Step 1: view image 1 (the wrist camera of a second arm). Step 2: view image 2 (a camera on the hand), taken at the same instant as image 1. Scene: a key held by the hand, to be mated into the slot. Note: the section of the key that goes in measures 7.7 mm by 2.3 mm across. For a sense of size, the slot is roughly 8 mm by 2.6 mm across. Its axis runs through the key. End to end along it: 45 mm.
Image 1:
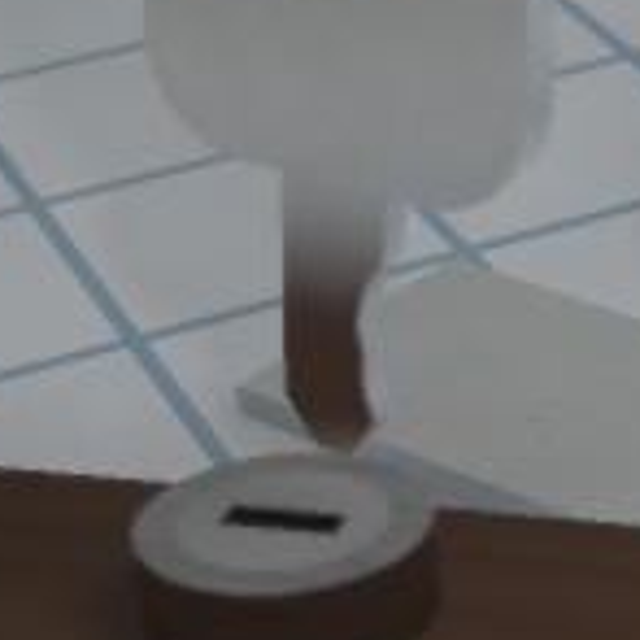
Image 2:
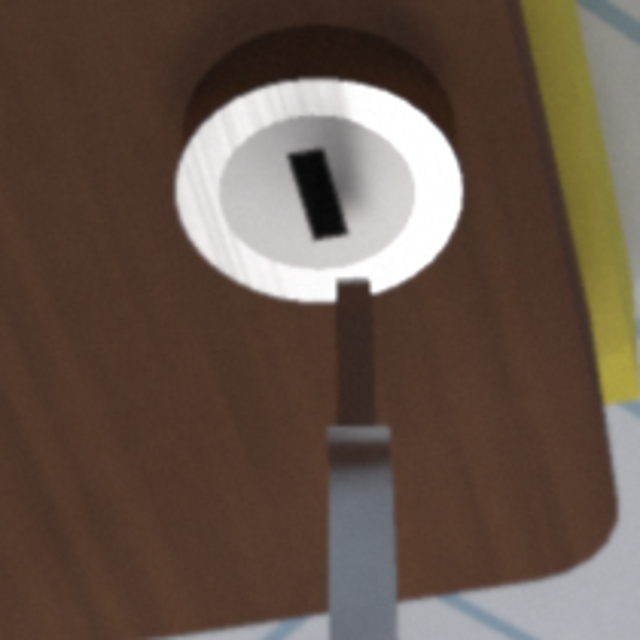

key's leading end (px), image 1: (346, 444)
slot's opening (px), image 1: (283, 520)
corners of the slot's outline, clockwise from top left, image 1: (233, 505), (348, 516), (334, 535), (217, 524)
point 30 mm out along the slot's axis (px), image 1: (233, 75)
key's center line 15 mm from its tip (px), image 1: (345, 227)
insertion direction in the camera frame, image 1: [0.05, 0.88, 0.48]
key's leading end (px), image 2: (352, 288)
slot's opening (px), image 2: (318, 194)
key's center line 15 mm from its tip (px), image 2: (356, 474)
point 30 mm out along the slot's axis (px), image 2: (310, 546)
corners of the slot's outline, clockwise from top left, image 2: (285, 153), (323, 146), (350, 234), (313, 241)
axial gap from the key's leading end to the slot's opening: 5.1 mm
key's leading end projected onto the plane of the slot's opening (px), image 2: (352, 237)
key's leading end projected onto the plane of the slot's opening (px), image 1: (353, 515)
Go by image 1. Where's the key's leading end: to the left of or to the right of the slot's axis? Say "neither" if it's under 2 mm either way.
right
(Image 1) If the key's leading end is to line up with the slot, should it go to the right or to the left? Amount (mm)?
4.5 mm left
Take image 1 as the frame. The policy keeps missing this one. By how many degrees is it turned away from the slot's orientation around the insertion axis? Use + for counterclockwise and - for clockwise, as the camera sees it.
-13°
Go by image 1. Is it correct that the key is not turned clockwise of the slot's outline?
No
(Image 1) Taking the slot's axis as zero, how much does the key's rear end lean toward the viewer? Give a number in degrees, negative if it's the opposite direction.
2
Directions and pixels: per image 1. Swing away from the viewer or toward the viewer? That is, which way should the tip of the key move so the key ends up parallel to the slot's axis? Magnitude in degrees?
2° toward
